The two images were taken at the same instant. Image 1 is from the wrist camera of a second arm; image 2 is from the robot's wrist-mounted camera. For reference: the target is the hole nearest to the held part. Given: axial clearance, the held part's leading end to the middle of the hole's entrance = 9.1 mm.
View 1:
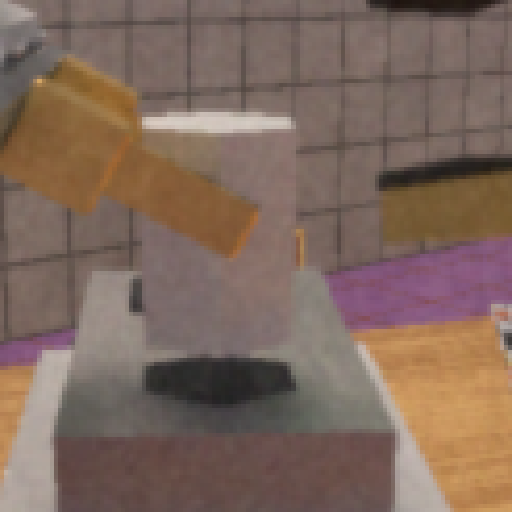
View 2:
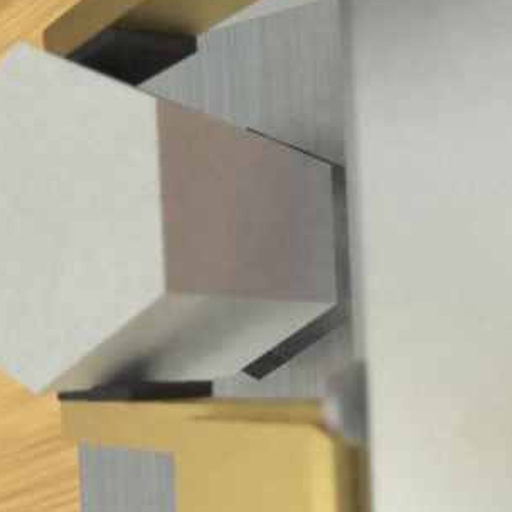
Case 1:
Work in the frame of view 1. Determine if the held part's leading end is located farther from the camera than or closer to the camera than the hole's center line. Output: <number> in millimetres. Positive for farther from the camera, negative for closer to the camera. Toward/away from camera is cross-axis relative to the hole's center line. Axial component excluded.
0
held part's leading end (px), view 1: (216, 332)
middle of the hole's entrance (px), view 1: (218, 377)
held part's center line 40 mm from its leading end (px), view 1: (217, 127)
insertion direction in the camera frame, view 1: [-0.02, 0.97, 0.24]
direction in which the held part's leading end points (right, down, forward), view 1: [-0.03, 0.97, 0.24]
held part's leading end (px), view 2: (224, 248)
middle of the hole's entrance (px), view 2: (252, 254)
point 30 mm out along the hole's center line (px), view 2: (138, 235)
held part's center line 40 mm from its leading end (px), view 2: (34, 218)
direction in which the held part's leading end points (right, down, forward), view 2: [0.60, -0.04, 0.80]
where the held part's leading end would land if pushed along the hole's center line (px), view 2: (254, 252)
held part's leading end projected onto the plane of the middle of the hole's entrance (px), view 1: (217, 377)
